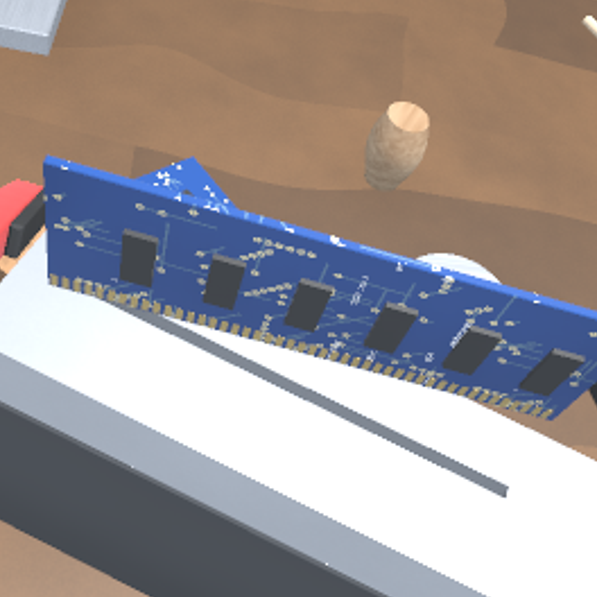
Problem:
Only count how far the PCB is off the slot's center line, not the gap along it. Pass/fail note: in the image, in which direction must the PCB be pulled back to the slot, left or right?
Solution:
Left

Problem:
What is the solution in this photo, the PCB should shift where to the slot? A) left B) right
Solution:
A

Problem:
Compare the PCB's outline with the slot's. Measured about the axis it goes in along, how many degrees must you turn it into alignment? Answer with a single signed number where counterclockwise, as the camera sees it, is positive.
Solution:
-13 degrees

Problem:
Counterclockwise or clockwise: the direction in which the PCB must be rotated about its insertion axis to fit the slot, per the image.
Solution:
clockwise

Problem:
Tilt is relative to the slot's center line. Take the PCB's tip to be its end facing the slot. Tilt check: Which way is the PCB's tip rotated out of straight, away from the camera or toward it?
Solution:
The tip is rotated 5° away from the camera.

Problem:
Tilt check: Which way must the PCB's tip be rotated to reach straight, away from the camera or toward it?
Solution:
The tip must be rotated 5° toward the camera.
